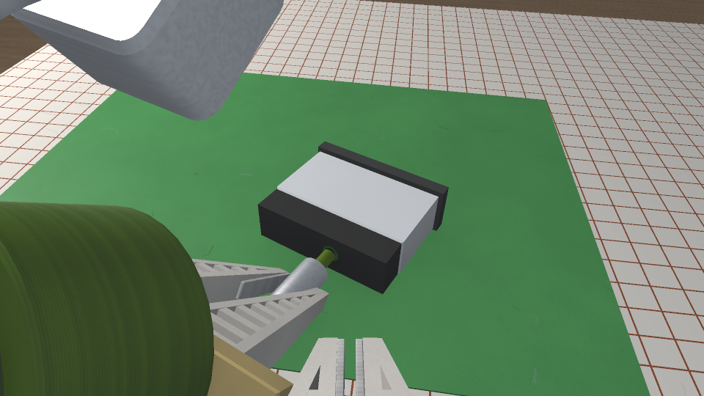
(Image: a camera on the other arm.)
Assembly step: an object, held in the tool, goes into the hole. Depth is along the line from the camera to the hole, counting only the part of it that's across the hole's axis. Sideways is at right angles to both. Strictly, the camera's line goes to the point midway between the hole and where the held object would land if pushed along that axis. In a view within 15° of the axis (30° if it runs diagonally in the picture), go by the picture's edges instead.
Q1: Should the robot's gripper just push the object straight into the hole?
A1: Yes. It's lined up and straight, so slide it straight in.

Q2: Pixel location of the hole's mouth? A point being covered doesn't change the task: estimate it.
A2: [330, 253]

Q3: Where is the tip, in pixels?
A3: [330, 253]

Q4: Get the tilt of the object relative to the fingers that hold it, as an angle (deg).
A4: 37

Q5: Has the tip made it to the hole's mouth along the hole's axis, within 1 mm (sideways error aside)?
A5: Yes

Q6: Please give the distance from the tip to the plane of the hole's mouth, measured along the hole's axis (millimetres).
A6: 0.2

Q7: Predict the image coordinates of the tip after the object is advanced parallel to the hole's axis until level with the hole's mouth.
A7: [330, 253]

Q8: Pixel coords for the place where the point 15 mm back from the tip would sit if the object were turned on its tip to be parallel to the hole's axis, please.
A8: [309, 276]
